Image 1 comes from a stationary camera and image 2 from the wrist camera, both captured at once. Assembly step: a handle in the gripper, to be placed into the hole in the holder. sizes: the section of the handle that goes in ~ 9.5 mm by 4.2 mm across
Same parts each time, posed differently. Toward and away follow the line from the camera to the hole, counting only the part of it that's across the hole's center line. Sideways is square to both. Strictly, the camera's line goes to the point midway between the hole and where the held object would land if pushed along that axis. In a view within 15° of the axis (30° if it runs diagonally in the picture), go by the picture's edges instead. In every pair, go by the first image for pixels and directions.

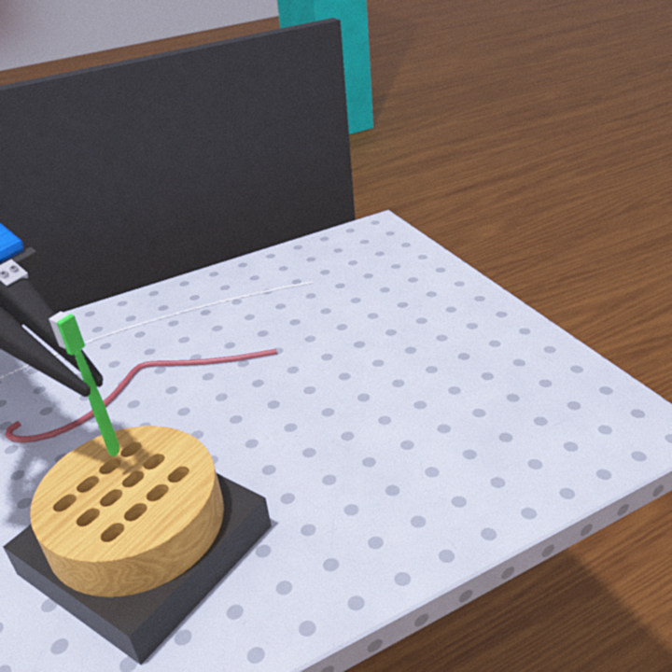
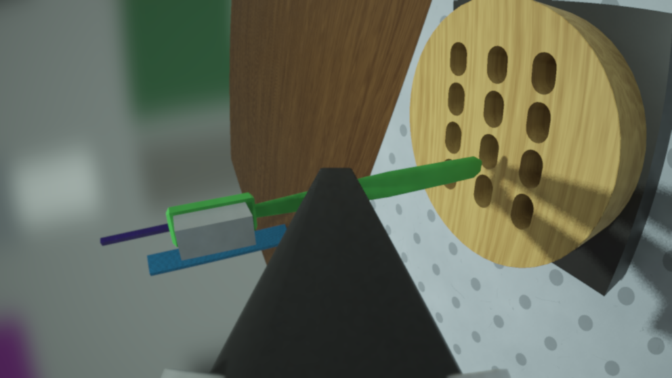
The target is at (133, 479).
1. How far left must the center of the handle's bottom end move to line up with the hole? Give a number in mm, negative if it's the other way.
-5.6
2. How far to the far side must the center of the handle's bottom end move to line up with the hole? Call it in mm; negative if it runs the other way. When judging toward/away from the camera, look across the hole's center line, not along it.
-10.0
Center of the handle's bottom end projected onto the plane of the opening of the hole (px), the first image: (122, 473)
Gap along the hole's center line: 19.3 mm

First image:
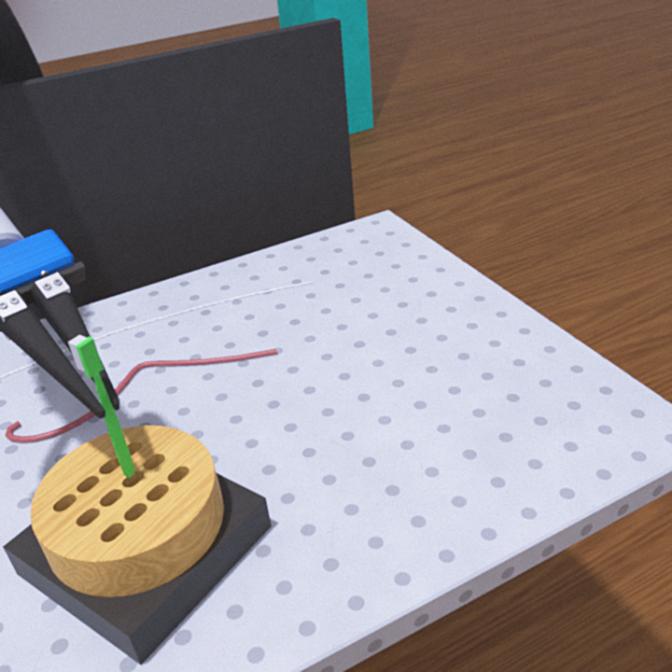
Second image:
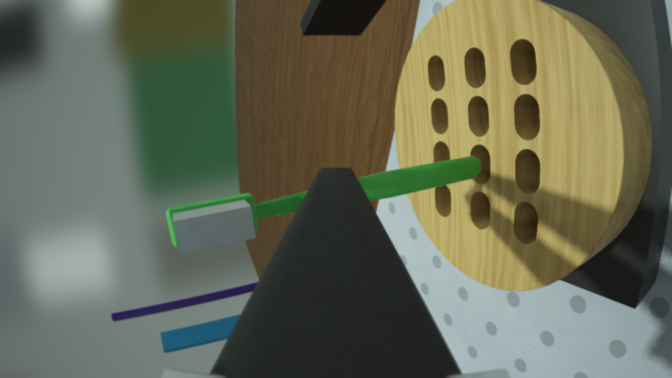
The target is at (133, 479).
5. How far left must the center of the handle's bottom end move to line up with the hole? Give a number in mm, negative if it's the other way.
-0.9
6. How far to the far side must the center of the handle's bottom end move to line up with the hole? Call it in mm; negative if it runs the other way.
-1.6
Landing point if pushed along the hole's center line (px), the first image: (131, 478)
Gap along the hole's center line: 3.0 mm

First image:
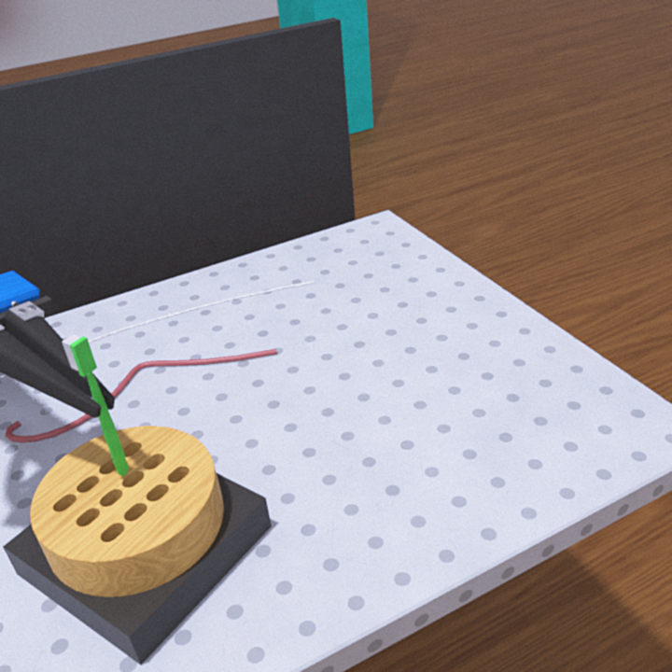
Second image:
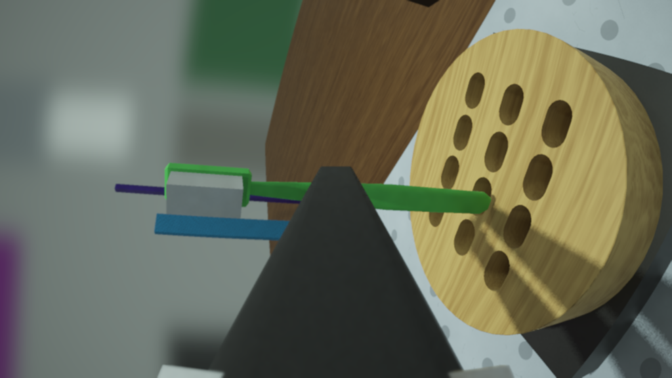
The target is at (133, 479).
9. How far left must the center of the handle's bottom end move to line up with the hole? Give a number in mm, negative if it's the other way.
-4.5
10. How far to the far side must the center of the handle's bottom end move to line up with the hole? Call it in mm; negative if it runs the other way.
-6.5
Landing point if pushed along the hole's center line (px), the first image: (125, 475)
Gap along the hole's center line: 2.1 mm

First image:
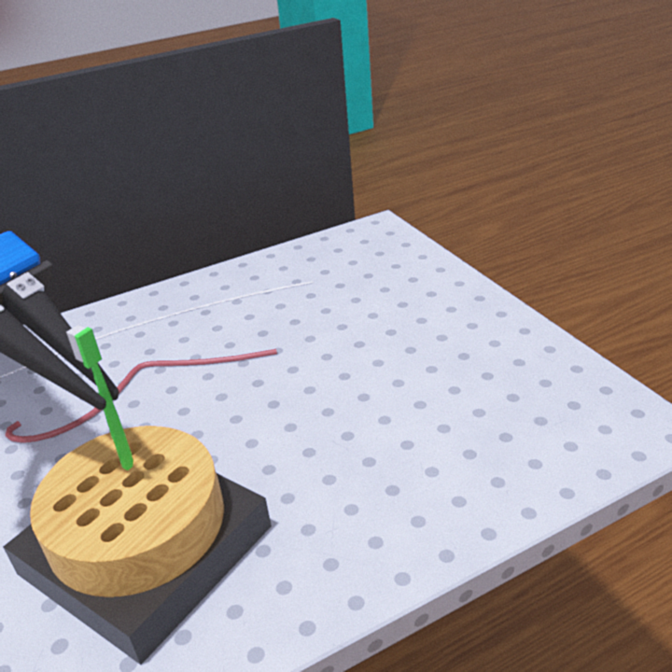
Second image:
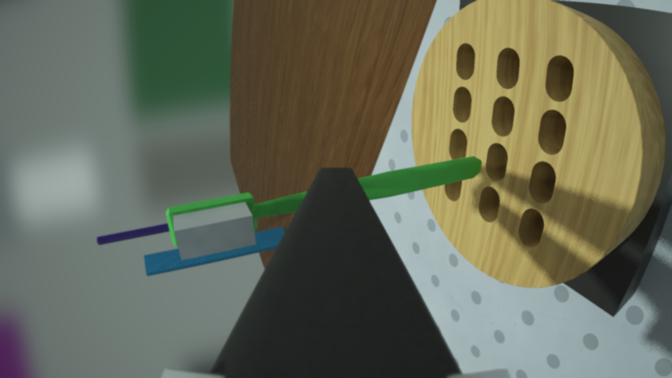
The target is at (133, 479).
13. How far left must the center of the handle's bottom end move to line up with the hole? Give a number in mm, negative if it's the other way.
0.0
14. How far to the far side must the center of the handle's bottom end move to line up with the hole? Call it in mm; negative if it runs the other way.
0.0
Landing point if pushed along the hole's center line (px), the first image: (133, 479)
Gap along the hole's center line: 11.5 mm

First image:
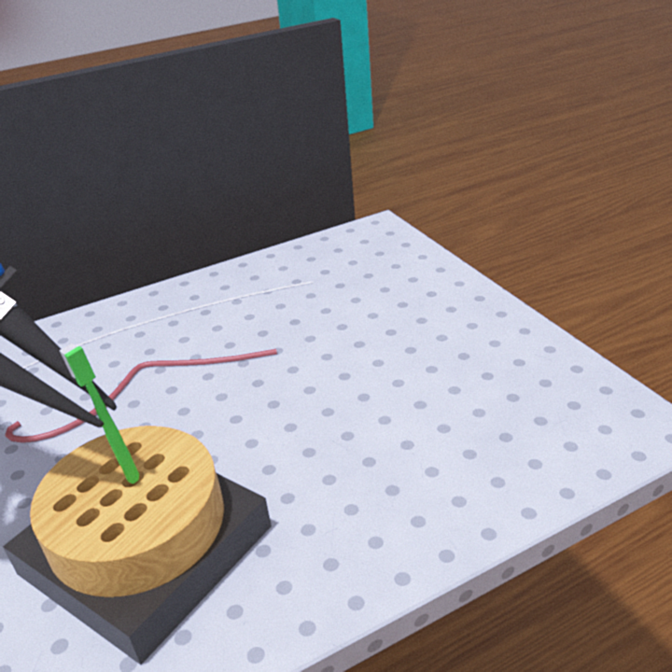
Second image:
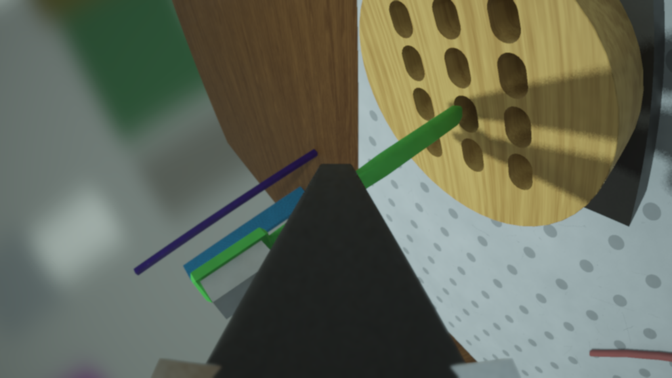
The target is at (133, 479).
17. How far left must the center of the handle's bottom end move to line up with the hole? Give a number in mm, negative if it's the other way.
0.9
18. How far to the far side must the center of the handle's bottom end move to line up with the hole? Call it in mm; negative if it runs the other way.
2.9
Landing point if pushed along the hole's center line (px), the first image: (135, 481)
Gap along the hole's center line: 0.4 mm
